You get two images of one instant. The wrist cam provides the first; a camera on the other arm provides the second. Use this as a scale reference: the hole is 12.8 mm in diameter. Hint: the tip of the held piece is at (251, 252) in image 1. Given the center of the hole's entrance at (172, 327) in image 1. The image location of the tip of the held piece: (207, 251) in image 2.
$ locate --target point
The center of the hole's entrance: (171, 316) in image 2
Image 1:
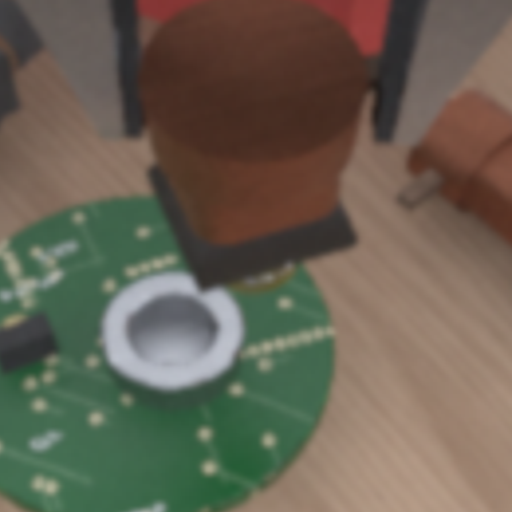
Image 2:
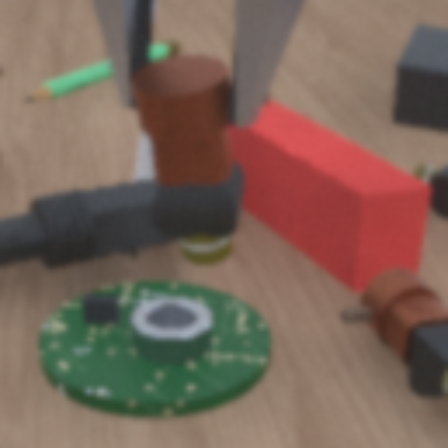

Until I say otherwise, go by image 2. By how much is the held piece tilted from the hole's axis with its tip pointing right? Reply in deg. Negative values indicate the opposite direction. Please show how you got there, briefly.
Tip at (207, 251)
30 mm back along its center line: (190, 142)
If it were straight, that would be at (208, 131)
The difference has a component of 18.1 px left
At about 4.65 px/mm, that's 18.1 / 4.65 = 3.9 mm
Its top leans asin(3.9 / 30) = 7° that way, so its tip points right
Answer: 7
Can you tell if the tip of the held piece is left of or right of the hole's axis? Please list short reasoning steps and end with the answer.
Tip at (207, 251), hole at (171, 316)
Gap along the axis ≈ 21.6 mm
Pushed straight in, it lands at (206, 328)
Its miss has a component of 35.0 px right
Scale that way ≈ 4.02 px/mm
Offset = 35.0 / 4.02 = 8.7 mm
Answer: Right
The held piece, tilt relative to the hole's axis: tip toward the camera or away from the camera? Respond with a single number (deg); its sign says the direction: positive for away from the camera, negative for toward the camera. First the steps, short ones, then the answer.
If it were straight, the held piece would be seen about 64° from end-on
It's seen about 54° from end-on
Its top leans 64 - 54 = 10° toward the camera, so its tip points away from the camera
Answer: 10
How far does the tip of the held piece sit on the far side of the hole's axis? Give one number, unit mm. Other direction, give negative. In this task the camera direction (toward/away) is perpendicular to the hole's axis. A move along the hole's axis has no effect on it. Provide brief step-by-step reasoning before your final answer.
Image 2: tip at (207, 251), hole at (171, 316)
Image 1: tip at (251, 252), hole at (172, 327)
Let g be the gap along the axis, d the offset away from image 2's camera, and s the offset to the right in image 2
s ≈ 8.7 mm
In image 2 it looks 15.5 mm out along the axis: 0.86 g + 0.5 d - 0.01 s = 15.5
In image 1 it looks 9.6 mm out along the axis: 0.51 g + 0.78 d + 0.37 s = 9.6
Solving: g = 21.6 mm, d = -5.9 mm
Answer: -5.9
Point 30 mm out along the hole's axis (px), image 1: (163, 210)
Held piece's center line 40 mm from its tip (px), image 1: (252, 106)
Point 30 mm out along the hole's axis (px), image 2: (170, 208)
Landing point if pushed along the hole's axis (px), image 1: (246, 332)
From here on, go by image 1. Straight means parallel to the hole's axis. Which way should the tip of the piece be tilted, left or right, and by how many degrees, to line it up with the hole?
Left, 2 degrees
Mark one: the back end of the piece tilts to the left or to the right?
left
